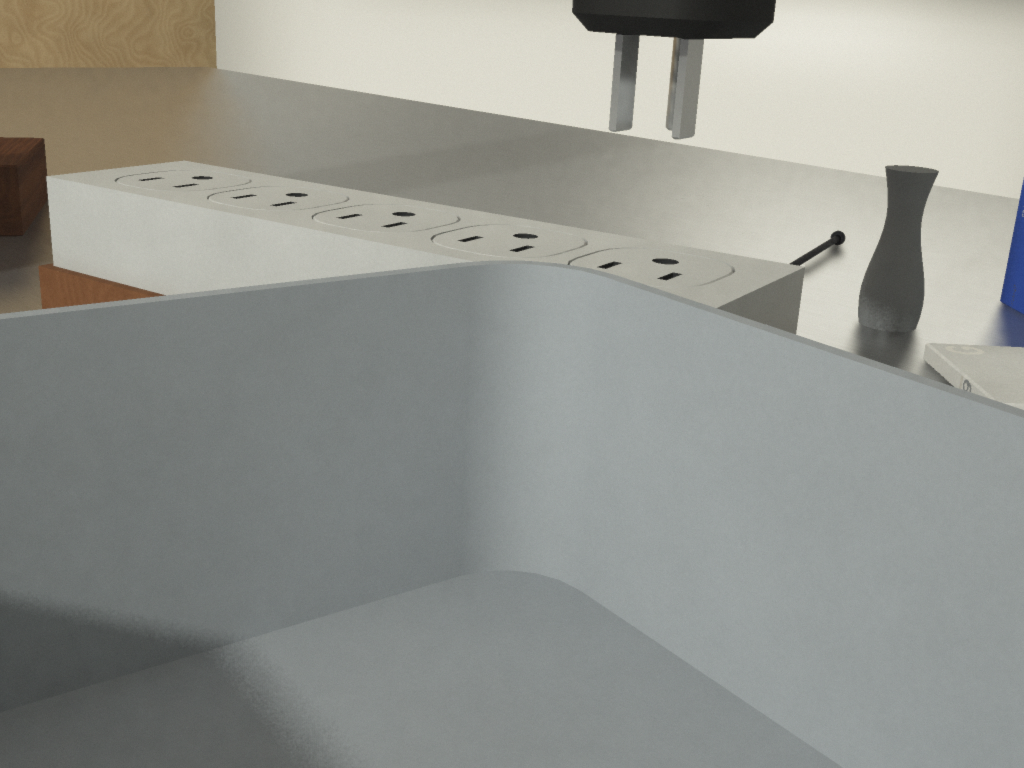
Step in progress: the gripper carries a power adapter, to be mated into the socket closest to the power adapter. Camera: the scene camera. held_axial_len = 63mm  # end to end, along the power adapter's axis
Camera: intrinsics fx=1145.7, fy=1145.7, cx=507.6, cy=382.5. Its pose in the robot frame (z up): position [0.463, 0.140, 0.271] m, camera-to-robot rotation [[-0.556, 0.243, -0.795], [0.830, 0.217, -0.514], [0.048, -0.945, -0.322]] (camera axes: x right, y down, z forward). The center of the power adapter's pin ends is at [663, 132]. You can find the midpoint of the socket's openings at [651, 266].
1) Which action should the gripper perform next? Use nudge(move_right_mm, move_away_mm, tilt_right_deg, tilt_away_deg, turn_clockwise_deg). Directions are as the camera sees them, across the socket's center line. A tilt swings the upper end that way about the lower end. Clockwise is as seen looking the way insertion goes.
nudge(0.0, 0.0, 0, 0, 0)
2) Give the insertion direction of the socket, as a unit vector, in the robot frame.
[0.00, 0.00, -1.00]
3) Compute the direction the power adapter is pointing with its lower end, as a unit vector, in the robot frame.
[0.00, 0.00, -1.00]
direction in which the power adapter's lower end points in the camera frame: [-0.05, 0.95, 0.32]
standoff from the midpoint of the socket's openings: 25.2 mm
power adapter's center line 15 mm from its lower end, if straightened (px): [671, 48]
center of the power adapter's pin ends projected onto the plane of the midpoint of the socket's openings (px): [651, 266]
